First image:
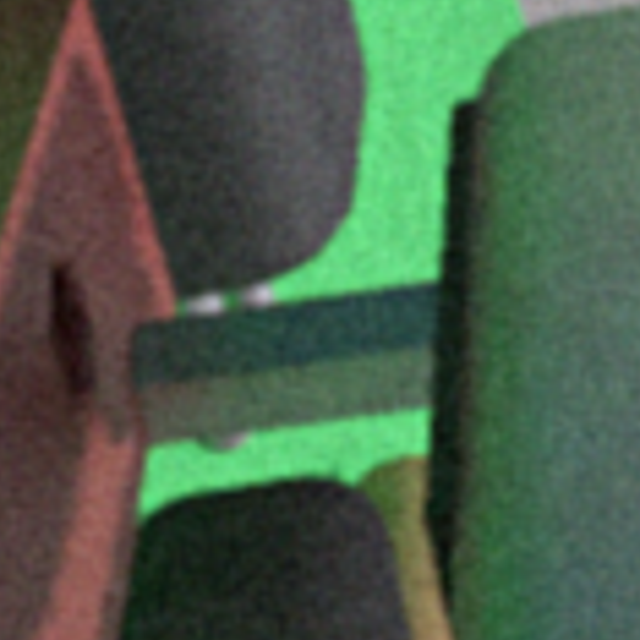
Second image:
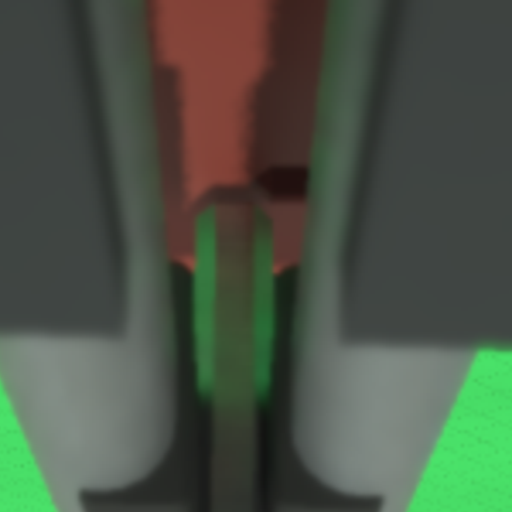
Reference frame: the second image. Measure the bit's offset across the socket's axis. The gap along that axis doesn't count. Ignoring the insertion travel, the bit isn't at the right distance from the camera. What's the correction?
Bring it closer to the camera.
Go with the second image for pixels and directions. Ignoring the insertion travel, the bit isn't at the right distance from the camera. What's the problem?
It's too far from the camera.
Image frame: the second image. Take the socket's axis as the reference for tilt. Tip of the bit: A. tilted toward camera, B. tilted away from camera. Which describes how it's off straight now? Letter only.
B
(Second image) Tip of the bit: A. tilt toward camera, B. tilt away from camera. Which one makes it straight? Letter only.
A
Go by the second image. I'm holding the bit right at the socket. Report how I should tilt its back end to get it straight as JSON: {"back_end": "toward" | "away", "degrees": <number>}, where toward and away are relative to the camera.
{"back_end": "away", "degrees": 2}
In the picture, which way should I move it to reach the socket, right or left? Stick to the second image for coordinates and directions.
right
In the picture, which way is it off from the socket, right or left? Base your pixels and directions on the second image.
left
